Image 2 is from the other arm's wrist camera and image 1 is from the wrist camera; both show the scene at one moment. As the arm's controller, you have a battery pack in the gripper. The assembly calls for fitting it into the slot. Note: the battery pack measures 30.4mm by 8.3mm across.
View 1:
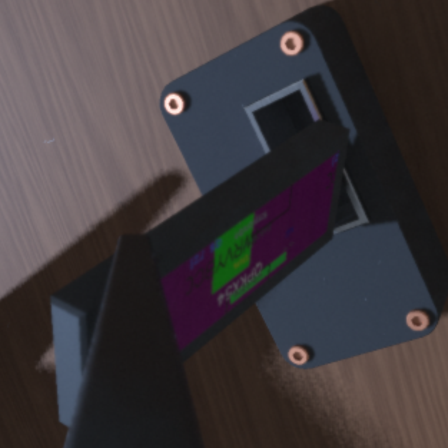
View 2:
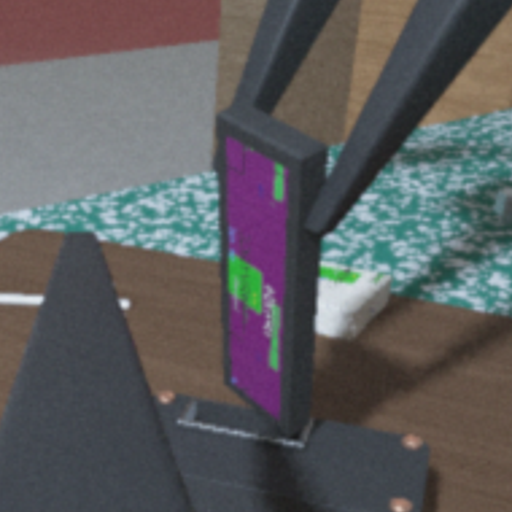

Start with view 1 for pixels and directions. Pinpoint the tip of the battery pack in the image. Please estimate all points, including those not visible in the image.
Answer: (327, 179)
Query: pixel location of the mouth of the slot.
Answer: (305, 165)
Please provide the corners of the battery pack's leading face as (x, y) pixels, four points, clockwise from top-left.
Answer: (323, 122), (348, 129), (331, 233), (309, 224)
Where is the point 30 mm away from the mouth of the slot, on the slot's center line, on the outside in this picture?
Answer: (269, 203)
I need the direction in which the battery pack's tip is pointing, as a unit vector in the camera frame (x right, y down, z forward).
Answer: [0.64, -0.48, 0.61]
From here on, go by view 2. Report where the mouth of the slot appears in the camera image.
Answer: (245, 419)
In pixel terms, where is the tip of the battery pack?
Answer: (265, 405)
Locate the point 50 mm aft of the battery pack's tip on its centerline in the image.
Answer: (267, 276)
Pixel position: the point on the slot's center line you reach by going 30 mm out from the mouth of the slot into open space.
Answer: (253, 331)
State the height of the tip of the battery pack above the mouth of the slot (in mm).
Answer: 3.2 mm
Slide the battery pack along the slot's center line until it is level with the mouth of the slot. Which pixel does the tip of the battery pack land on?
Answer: (264, 414)
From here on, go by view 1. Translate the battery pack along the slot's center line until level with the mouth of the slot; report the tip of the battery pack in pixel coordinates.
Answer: (331, 175)
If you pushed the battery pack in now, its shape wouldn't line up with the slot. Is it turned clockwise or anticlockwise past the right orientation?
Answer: It's turned clockwise past it.
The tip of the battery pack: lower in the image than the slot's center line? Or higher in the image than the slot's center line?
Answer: lower
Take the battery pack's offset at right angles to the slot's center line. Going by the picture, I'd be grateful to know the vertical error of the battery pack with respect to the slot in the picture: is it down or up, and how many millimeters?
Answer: Down, 1.7 mm
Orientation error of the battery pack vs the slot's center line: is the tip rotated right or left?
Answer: right
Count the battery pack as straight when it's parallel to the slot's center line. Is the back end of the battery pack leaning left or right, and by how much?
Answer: Left, 15°
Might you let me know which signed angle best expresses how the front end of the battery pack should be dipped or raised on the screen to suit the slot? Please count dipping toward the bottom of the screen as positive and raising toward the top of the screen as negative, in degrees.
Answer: +8°
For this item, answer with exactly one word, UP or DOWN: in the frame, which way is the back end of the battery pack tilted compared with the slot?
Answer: DOWN
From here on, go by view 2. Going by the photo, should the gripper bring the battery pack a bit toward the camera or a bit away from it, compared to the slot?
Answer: A bit toward the camera, 4.0 mm.
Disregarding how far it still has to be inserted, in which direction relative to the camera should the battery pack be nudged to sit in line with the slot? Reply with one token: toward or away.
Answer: toward
